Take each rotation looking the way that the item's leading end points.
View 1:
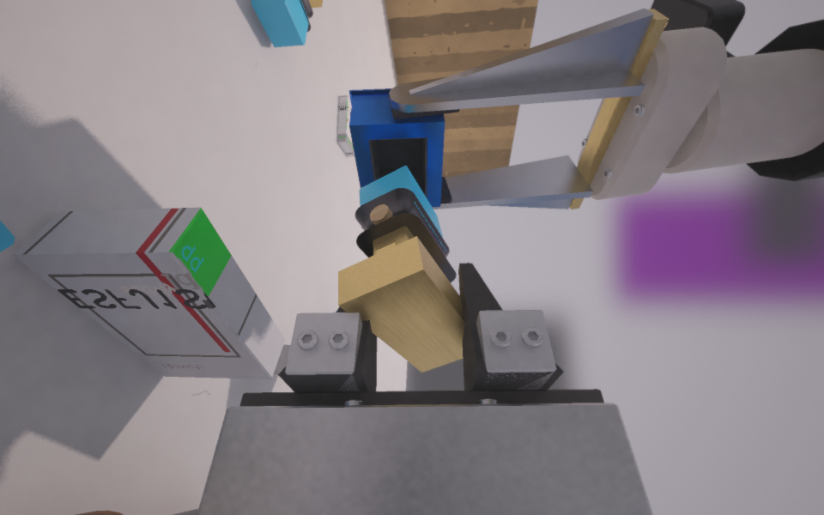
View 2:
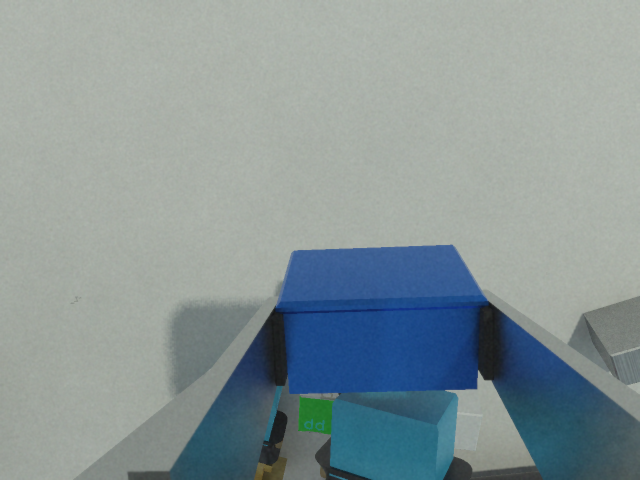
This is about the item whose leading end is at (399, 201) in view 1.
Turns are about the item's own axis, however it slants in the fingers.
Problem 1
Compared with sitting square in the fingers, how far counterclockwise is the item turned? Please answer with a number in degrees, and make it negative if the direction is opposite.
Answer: 25
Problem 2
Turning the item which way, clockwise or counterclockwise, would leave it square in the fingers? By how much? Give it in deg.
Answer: 25° clockwise
